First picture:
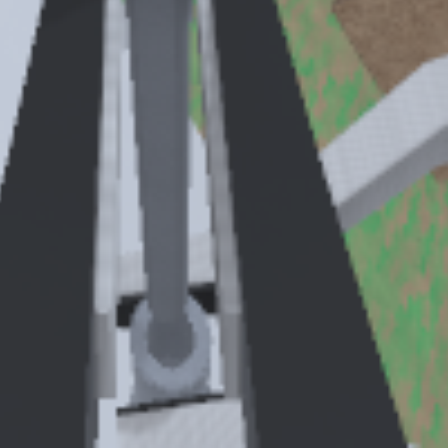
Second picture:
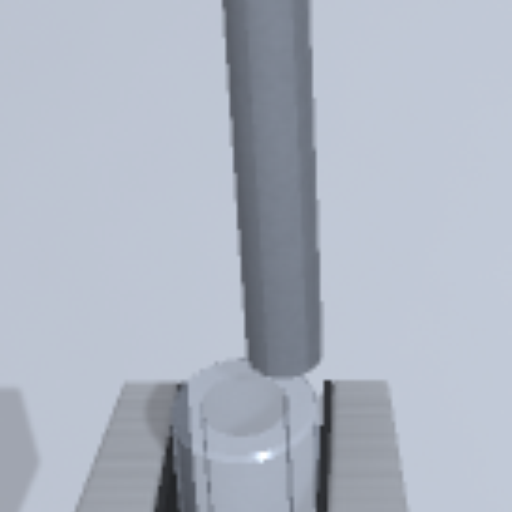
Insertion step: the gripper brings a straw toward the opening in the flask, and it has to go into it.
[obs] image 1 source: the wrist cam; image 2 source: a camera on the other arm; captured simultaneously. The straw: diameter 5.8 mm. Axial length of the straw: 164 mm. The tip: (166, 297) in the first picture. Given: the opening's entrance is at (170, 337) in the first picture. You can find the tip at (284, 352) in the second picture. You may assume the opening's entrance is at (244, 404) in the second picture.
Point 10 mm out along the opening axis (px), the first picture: (170, 319)
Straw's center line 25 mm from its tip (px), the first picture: (165, 244)
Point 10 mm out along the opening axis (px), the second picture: (237, 305)
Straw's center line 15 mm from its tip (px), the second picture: (276, 193)
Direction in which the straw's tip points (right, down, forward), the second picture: [0.01, 0.86, 0.51]
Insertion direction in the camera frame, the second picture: [0.01, 0.86, 0.51]
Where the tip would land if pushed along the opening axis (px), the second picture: (287, 404)
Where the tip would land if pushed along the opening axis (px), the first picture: (167, 307)
